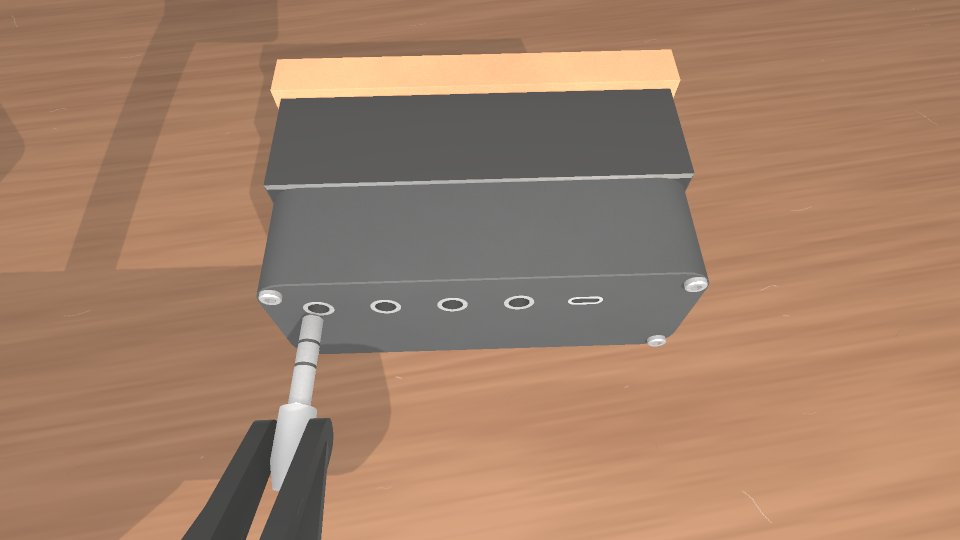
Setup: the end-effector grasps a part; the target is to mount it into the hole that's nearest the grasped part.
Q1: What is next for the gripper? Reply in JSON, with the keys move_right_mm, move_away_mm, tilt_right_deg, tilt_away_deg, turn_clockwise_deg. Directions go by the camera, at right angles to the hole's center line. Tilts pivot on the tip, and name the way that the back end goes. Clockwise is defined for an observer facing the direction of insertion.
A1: {"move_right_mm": 1.3, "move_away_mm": -5.6, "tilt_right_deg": 2, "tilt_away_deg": 2, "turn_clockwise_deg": 0}
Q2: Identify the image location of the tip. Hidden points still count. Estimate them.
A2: (313,317)
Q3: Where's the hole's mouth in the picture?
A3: (318,308)
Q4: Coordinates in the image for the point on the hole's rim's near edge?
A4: (319,304)
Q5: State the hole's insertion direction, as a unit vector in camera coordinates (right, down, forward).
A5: [-0.03, -0.87, 0.50]
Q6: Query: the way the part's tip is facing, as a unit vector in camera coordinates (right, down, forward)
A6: [-0.01, -0.85, 0.53]
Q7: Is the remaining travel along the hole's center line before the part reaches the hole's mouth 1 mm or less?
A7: Yes
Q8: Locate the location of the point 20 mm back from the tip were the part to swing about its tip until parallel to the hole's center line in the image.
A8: (305,377)
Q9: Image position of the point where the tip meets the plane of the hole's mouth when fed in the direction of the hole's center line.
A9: (313,315)
